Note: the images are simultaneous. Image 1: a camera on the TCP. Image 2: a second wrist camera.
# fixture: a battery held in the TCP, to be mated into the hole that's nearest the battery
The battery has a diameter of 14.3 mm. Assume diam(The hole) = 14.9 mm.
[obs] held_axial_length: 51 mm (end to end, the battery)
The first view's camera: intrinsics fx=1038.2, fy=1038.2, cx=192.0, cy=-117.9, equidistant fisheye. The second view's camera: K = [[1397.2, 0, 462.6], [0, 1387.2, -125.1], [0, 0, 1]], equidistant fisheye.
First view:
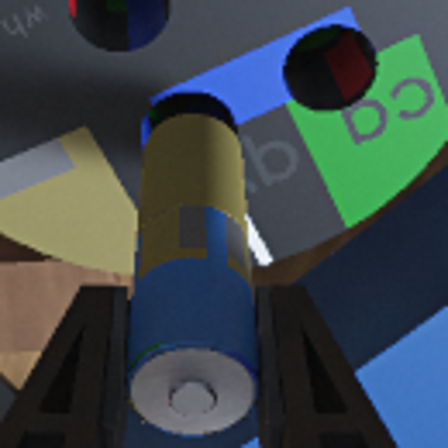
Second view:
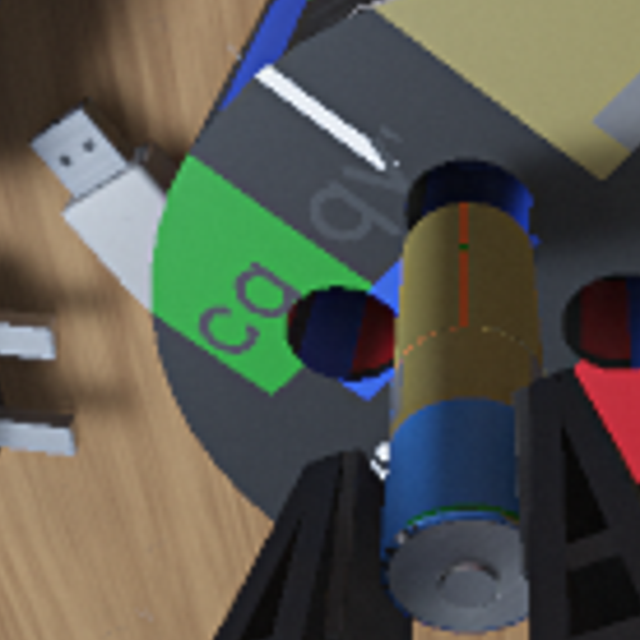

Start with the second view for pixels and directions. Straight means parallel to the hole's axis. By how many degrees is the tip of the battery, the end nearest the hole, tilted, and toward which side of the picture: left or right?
4° to the left

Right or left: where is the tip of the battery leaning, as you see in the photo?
left

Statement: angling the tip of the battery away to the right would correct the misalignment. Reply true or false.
true

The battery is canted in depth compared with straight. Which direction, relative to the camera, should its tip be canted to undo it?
Toward the camera

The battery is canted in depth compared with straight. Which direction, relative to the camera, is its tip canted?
Away from the camera

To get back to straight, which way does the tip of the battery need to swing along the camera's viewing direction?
Toward the camera
